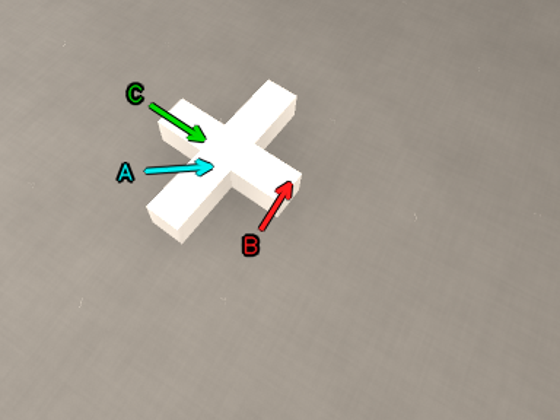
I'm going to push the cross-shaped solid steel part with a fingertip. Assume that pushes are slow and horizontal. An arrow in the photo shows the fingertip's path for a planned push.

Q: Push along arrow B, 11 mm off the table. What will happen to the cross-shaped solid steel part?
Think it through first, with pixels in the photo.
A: The push goes from (261, 228) to (289, 184).
In the photo, it goes mostly up.
The center of mass is at (228, 155).
The push's line passes right of the center of mass.
Pushing up, right of the center of mass, turns it counterclockwise.
Answer: It slides, and turns counterclockwise by about 25° (seen from above).
